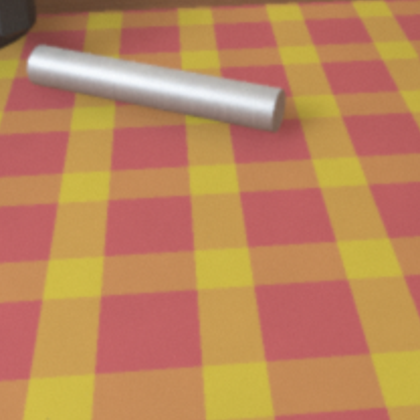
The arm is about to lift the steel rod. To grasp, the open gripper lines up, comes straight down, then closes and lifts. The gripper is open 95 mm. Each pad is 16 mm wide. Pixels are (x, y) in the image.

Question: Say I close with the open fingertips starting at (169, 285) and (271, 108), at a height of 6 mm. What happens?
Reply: A finger hits the steel rod on the way in.
